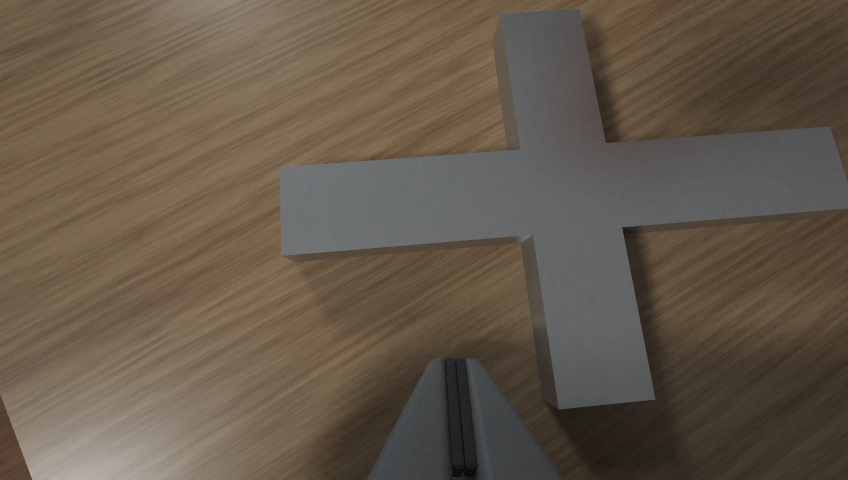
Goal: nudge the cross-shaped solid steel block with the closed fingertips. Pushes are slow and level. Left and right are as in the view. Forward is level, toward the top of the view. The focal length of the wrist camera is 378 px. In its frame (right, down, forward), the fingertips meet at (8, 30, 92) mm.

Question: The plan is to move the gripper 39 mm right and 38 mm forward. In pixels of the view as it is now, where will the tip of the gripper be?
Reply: (600, 212)

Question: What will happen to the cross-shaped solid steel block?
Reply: It slides, and turns counterclockwise by about 25° (seen from above).
